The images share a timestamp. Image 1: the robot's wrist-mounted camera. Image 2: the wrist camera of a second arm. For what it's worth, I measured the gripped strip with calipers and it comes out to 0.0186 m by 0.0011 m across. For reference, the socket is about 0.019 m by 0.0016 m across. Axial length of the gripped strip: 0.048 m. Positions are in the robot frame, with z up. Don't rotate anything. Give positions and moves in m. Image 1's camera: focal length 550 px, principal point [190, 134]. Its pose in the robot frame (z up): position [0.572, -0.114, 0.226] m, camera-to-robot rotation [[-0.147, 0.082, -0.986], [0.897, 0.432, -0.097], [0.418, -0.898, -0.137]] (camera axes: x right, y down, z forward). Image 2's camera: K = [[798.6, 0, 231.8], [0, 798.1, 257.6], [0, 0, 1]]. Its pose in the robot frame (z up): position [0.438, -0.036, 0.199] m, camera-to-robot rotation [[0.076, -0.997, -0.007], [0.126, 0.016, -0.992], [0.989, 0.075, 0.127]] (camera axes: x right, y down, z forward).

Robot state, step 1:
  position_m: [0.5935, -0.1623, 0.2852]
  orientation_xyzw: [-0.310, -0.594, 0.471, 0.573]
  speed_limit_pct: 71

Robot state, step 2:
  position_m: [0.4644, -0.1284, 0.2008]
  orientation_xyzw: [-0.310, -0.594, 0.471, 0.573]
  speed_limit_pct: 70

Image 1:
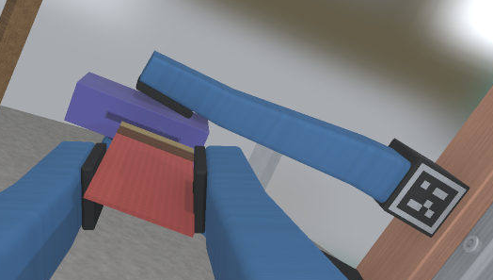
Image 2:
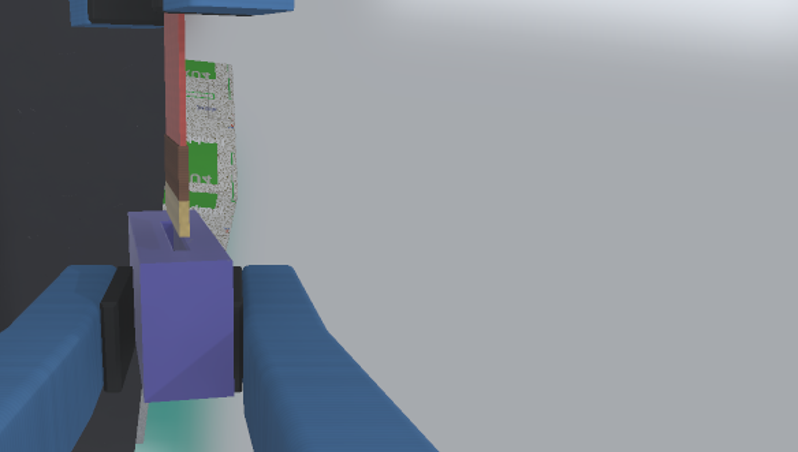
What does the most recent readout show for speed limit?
70%
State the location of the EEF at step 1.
[0.5935, -0.1623, 0.2852]
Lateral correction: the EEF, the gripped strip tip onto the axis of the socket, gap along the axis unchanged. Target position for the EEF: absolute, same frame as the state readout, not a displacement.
[0.4652, -0.1323, 0.2005]
